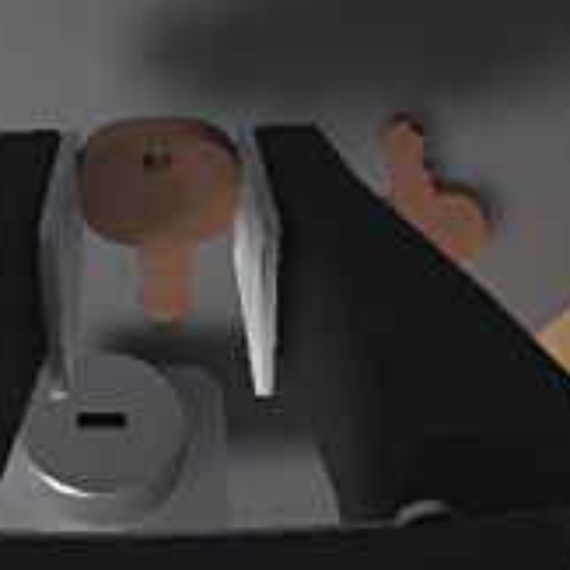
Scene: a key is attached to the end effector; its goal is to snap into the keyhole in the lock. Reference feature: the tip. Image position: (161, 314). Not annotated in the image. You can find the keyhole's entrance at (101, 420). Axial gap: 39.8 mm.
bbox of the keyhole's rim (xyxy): [77, 412, 125, 428]
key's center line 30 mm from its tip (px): (158, 180)
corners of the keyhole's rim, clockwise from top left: (77, 413), (125, 412), (125, 428), (77, 428)
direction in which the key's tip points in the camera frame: [0.04, 0.66, 0.75]
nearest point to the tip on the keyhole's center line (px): (85, 295)
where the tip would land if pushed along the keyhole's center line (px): (163, 438)

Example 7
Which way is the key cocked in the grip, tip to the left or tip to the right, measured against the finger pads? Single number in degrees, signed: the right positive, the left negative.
0

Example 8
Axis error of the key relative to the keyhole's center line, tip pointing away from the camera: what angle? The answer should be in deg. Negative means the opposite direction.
0

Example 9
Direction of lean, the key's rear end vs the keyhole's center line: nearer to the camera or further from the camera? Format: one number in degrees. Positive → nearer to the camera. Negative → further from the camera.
0

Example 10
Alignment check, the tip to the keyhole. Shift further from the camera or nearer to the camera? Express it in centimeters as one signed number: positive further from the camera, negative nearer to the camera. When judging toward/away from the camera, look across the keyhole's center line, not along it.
+0.5

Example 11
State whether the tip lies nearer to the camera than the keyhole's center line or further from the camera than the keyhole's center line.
nearer
